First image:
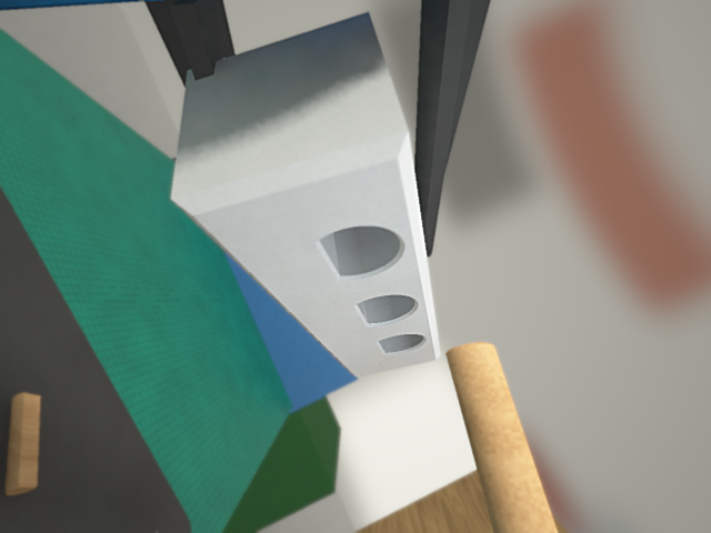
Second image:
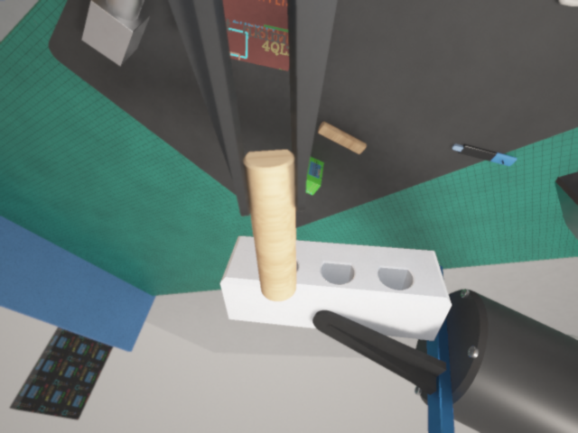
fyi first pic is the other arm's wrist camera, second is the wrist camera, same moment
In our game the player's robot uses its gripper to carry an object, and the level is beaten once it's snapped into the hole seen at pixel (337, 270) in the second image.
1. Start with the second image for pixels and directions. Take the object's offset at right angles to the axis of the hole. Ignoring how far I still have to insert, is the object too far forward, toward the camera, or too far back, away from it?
It's too far forward.

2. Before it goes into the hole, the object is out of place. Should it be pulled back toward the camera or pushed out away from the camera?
Pushed out

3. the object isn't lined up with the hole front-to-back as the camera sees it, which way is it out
forward, toward the camera

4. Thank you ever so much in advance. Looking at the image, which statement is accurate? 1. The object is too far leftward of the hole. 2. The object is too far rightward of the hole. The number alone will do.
1

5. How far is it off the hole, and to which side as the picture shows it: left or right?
26.3 mm to the left

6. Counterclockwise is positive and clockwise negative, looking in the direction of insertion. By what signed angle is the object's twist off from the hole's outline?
+13°

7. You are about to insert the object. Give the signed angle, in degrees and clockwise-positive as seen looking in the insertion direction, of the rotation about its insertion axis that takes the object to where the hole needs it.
+13°
